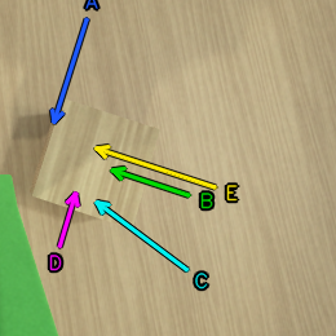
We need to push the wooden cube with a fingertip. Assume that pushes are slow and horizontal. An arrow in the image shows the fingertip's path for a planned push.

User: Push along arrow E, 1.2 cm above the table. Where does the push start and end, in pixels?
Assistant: From (214, 187) to (97, 148)

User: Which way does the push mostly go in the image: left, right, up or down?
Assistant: left

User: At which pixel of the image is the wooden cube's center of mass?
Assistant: (88, 163)

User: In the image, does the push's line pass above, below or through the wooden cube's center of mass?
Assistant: Above it

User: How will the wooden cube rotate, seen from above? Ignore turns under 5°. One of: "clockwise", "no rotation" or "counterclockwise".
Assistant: counterclockwise
